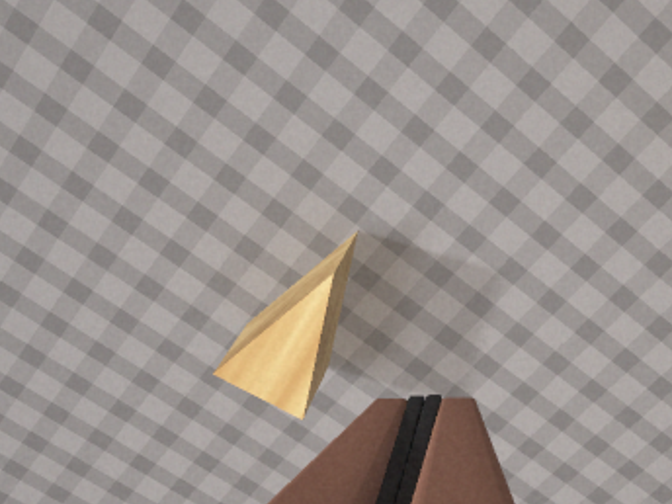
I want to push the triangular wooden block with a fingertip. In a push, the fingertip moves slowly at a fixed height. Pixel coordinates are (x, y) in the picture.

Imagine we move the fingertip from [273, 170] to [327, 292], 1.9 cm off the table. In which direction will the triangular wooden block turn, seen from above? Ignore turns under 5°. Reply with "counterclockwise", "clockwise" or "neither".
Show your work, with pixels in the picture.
In the picture, it goes mostly down.
The center of mass is at [297, 332].
The push's line passes right of the center of mass.
Pushing down, right of the center of mass, turns it clockwise.
Answer: clockwise
